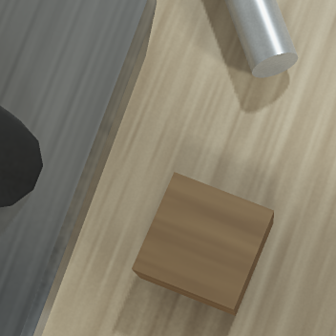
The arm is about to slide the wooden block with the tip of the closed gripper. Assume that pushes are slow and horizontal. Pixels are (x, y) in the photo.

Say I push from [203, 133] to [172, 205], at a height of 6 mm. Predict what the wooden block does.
It slides, and turns counterclockwise by about 20° (seen from above).
